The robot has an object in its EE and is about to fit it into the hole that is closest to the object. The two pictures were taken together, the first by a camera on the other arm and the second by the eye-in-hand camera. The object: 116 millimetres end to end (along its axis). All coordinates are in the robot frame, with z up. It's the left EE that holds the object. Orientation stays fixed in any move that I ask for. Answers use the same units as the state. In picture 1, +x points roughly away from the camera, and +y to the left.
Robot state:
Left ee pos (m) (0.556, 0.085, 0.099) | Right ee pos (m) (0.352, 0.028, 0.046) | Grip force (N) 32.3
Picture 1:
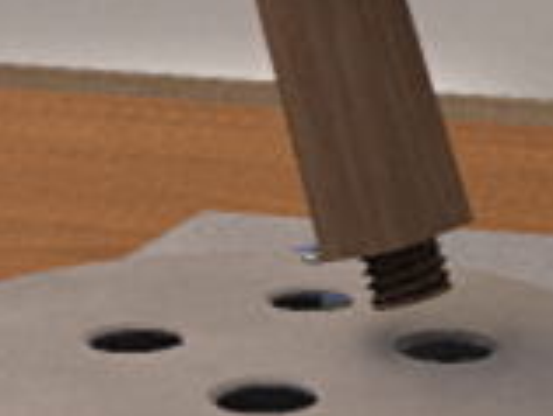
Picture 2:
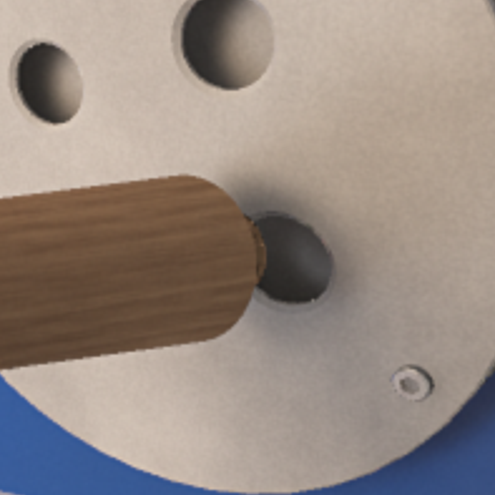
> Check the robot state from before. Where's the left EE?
(0.556, 0.085, 0.099)
